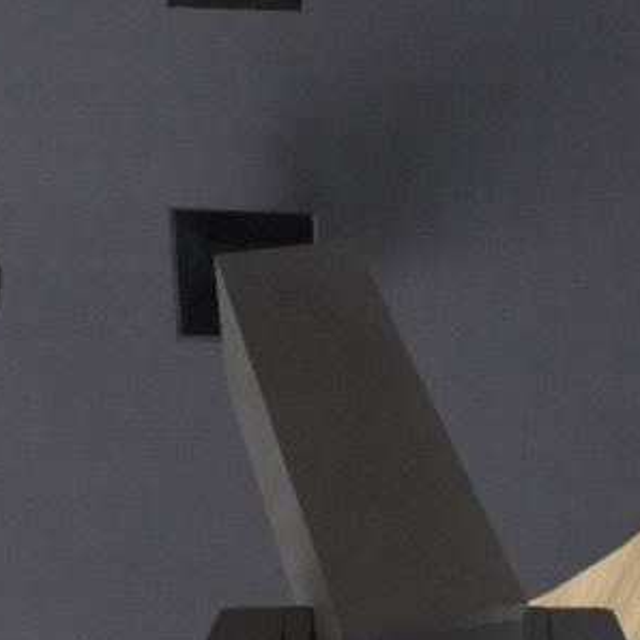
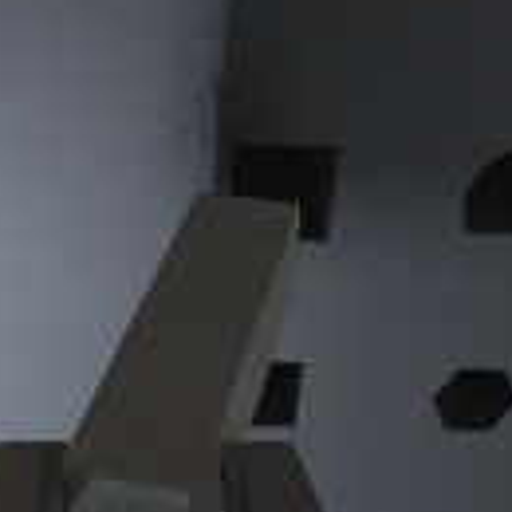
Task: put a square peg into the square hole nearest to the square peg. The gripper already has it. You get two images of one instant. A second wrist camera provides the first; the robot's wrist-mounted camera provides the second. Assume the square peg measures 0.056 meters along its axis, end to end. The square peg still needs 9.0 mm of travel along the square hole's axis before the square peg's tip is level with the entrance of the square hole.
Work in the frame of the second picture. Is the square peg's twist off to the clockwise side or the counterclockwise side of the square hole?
counterclockwise
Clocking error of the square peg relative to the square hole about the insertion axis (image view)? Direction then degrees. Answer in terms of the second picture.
CCW 2 deg
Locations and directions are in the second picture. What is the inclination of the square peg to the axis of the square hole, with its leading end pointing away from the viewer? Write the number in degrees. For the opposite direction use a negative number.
4
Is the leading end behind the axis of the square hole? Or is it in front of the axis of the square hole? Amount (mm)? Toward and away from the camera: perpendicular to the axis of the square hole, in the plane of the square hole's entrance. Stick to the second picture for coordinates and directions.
Behind, 0.8 mm
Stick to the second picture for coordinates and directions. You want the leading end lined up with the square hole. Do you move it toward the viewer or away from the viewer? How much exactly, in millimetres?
Toward, 0.8 mm
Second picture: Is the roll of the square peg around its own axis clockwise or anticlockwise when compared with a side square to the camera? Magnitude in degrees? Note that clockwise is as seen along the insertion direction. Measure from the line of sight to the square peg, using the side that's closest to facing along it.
Anticlockwise, 17 deg
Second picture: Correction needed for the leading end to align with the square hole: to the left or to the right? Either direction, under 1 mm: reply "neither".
Right
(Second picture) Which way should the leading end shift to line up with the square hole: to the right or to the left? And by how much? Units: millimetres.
Right, 5.0 mm
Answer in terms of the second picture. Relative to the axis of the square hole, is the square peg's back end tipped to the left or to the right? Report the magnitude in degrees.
Left, 14 deg
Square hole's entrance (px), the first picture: [245, 278]
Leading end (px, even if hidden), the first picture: [287, 307]
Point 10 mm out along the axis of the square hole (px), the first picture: [236, 328]
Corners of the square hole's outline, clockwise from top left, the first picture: [173, 212], [312, 217], [314, 341], [181, 337]
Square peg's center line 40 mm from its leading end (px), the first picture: [384, 557]
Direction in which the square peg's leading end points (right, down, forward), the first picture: [-0.25, -0.64, 0.72]
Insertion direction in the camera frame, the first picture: [0.00, -0.65, 0.76]
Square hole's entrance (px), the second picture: [280, 196]
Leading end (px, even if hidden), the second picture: [246, 242]
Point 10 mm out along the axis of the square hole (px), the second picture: [286, 234]
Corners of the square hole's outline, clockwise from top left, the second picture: [233, 146], [338, 150], [325, 243], [225, 240]
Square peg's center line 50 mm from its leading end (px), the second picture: [145, 488]
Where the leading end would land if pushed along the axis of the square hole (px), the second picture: [242, 207]
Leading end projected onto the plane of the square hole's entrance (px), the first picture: [293, 263]
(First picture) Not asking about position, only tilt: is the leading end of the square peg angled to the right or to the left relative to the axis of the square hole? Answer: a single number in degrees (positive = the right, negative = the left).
-14
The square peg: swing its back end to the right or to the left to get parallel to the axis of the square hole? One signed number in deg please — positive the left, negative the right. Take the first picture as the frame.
14
